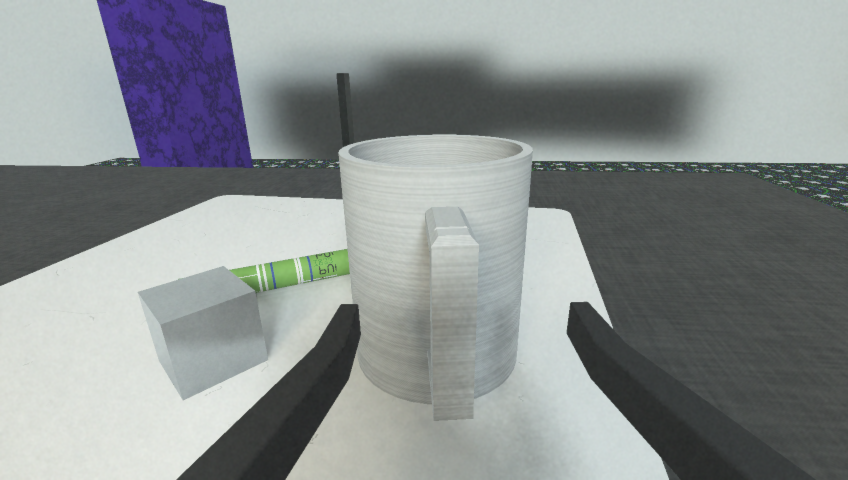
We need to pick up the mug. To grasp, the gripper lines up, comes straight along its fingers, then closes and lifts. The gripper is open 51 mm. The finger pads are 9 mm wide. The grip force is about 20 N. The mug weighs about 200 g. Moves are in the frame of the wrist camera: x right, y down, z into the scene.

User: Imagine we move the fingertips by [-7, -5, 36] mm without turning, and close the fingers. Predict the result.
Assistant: It's held firmly, and lifts cleanly.

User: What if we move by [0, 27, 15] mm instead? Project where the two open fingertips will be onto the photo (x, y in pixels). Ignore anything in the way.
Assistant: [368, 403] and [549, 402]

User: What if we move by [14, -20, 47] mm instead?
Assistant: [419, 239] and [561, 238]

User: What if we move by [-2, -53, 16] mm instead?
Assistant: [360, 125] and [540, 122]

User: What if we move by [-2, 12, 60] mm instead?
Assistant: [379, 320] and [510, 319]

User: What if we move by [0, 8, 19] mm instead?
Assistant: [369, 332] and [545, 331]

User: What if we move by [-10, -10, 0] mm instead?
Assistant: [318, 279] and [526, 276]

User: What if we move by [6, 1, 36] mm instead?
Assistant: [394, 303] and [548, 301]

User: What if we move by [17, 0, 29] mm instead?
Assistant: [429, 302] and [591, 300]
